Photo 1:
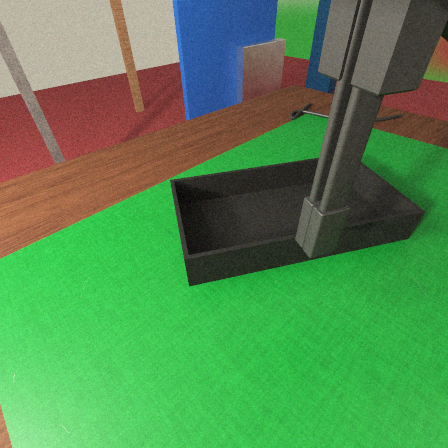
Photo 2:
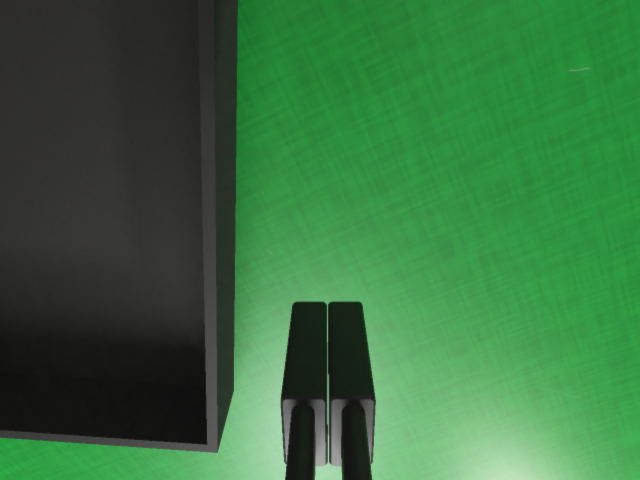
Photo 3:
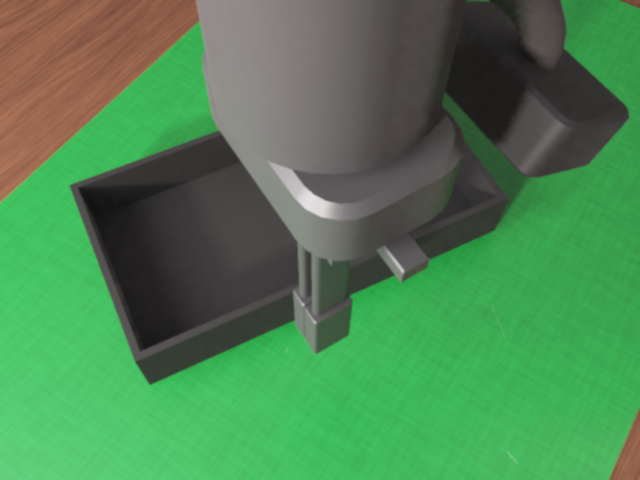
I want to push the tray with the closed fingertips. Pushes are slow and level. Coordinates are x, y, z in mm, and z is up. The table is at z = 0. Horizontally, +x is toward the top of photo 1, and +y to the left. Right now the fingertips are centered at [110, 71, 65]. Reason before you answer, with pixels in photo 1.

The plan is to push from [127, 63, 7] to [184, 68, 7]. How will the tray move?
Center of mass: [282, 213]
Path: [304, 277] to [286, 230]
Looking along the push, its line passes 2 mm left of the center of mass.
That leaves almost no lever to turn it.
Answer: It slides along with almost no turn.
